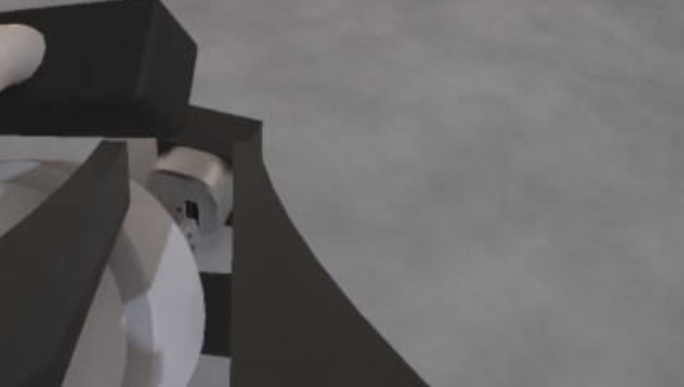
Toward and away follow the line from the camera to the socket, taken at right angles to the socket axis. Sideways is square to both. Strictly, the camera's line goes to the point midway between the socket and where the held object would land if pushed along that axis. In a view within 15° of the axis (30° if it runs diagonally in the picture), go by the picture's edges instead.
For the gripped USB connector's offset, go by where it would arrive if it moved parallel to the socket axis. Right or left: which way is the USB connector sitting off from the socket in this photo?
right
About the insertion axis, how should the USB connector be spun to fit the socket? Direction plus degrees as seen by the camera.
CW 12°
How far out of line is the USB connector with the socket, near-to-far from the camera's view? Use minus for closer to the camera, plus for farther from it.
-3 mm
